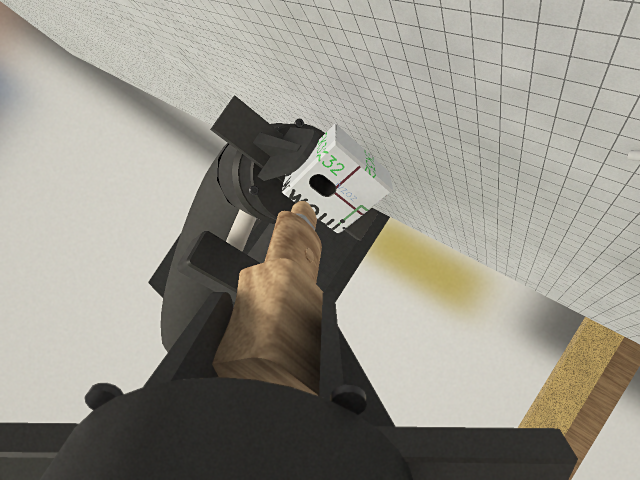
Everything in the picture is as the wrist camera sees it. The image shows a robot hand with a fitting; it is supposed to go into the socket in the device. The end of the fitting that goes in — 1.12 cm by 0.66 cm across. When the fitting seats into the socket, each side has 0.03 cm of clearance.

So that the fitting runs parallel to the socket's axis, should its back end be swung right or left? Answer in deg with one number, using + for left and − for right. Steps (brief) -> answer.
Tip at [305, 209]
50 mm back along its center line: [278, 331]
If it were straight, that would be at [293, 321]
The difference has a component of 14.6 px left
At about 3.72 px/mm, that's 14.6 / 3.72 = 3.9 mm
Its back end leans asin(3.9 / 50) = 4° that way, so its tip points right
Answer: -4
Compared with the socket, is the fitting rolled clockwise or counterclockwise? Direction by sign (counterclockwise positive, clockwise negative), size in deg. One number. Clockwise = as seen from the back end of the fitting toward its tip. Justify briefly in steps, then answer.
Across its tip, its midline runs from [300, 211] to [311, 207]
Matched to the socket, that would run from [301, 212] to [310, 205]
So it's rolled about 18° clockwise
Answer: -18
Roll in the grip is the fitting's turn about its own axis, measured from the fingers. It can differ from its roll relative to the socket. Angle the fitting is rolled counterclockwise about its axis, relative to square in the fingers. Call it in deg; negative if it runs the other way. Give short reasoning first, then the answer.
Across its tip, its midline runs from [300, 211] to [311, 207]
Square in the fingers, that would run from [298, 208] to [312, 209]
So it's rolled about 29° counterclockwise
Answer: 29
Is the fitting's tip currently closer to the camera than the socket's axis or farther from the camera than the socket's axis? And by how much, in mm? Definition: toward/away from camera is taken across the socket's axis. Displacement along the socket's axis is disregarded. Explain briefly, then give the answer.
Tip at [305, 209], socket at [322, 185]
Gap along the axis ≈ 20.2 mm
Pushed straight in, it lands at [308, 179]
Its miss has a component of 4.7 px closer to the camera
Scale that way ≈ 2.09 px/mm
Offset = 4.7 / 2.09 = 2.2 mm
Answer: closer, 2.2 mm
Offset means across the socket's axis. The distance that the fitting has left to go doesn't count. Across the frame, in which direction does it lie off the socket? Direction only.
left
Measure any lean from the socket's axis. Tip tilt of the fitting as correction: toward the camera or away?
As correction, the tip should be tilted 6° away from the camera.
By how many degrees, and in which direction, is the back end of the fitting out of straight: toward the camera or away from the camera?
6°, away from the camera
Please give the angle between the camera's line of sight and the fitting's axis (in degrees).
43°
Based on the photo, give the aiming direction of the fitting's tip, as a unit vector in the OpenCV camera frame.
[0.12, -0.73, 0.68]
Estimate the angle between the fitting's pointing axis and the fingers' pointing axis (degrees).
21°
